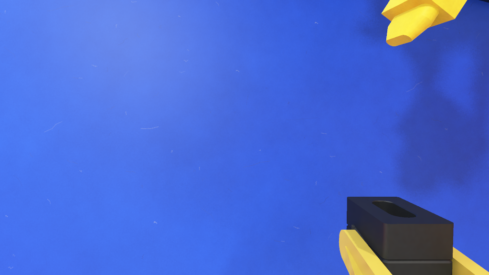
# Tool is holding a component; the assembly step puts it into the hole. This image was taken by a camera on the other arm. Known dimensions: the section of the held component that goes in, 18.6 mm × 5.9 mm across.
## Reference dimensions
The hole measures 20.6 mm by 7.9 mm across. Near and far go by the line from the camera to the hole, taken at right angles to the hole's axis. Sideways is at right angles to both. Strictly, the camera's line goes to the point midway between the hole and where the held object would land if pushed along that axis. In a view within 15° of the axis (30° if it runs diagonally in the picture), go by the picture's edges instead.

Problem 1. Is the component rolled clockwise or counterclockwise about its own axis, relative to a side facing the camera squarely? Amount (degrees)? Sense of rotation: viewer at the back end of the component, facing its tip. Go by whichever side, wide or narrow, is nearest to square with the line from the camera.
counterclockwise, 23 deg
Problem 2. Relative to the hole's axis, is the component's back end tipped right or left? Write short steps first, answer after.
Tip at (398, 40)
10 mm back along its center line: (415, 14)
If it were straight, that would be at (399, 9)
The difference has a component of 17.3 px right
At about 3.58 px/mm, that's 17.3 / 3.58 = 4.8 mm
Its back end leans asin(4.8 / 10) = 29° that way, so its tip points left
Final answer: right
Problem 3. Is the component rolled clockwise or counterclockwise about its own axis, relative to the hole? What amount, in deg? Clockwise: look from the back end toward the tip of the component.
counterclockwise, 8 deg
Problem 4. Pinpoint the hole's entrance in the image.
(392, 208)
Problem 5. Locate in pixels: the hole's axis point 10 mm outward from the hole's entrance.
(392, 178)
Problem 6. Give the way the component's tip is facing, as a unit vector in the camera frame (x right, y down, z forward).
[-0.54, 0.84, 0.04]
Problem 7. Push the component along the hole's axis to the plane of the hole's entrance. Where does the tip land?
(394, 210)
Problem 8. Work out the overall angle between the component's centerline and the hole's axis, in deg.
32 deg
